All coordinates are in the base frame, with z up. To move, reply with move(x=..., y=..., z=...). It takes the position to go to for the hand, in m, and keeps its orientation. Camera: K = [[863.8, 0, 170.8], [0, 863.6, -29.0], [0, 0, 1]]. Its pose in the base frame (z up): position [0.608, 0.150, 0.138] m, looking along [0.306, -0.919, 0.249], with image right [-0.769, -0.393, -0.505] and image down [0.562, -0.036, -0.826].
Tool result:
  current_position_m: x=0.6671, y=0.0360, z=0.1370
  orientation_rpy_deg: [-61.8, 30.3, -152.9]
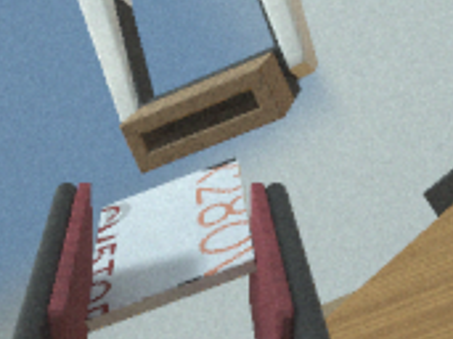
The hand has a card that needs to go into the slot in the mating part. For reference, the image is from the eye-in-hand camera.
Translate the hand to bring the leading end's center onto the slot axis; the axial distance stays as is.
move(x=0.6690, y=0.0367, z=0.1407)
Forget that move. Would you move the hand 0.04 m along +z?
move(x=0.6671, y=0.0360, z=0.1770)
